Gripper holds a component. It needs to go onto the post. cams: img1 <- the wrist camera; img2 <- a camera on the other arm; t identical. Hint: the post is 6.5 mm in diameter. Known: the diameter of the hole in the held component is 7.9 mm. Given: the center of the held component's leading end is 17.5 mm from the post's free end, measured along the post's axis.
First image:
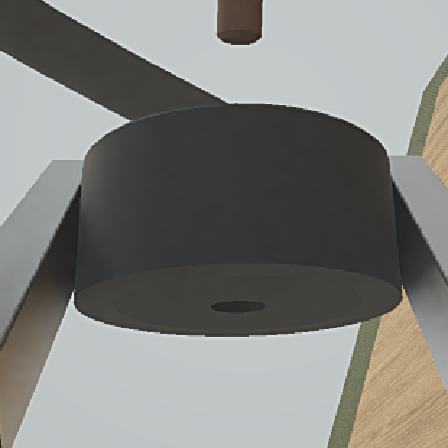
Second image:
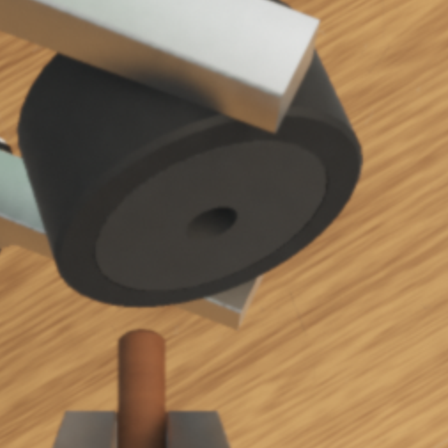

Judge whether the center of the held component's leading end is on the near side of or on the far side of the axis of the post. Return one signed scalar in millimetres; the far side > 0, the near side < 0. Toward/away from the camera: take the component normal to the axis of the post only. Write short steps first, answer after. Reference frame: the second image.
The second image: leading end at (211, 223), post at (141, 336)
The first image: leading end at (236, 168), post at (238, 40)
Let g be the gap along the axis, d the offset away from the second image's camera, and s the offset to the right in the second image
s ≈ 10.0 mm
In the second image it looks 16.0 mm out along the axis: 0.92 g - 0.4 d + 0.02 s = 16.0
In the first image it looks 0.3 mm across the axis (right is positive): 1.0 d - 0.03 s = 0.3
Solving: g = 17.4 mm, d = 0.6 mm
Final answer: 0.6
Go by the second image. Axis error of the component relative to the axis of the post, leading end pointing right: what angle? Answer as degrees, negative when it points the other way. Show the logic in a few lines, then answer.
Leading end at (211, 223)
20 mm back along its center line: (168, 114)
If it were straight, that would be at (208, 105)
The difference has a component of 39.6 px left
At about 6.67 px/mm, that's 39.6 / 6.67 = 5.9 mm
Its back end leans asin(5.9 / 20) = 17° that way, so its leading end points right
Final answer: 17
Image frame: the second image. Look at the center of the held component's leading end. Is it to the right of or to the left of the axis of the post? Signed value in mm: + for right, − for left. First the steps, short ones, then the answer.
Leading end at (211, 223), post at (141, 336)
Gap along the axis ≈ 17.5 mm
Pushed straight on, it lands at (214, 337)
Its miss has a component of 72.7 px right
Scale that way ≈ 7.28 px/mm
Offset = 72.7 / 7.28 = 10.0 mm
Final answer: 10.0
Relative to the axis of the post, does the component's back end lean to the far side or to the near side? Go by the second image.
Far side
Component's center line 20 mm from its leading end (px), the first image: (238, 297)
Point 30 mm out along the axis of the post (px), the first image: (231, 251)
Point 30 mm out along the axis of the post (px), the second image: (141, 148)
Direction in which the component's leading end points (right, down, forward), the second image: [0.30, 0.89, -0.35]
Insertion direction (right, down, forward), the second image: [0.00, 0.95, -0.32]
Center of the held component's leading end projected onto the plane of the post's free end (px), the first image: (240, 56)
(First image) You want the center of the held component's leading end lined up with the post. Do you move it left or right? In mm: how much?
Left, 0.3 mm
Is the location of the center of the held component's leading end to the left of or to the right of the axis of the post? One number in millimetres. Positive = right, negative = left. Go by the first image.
0.3
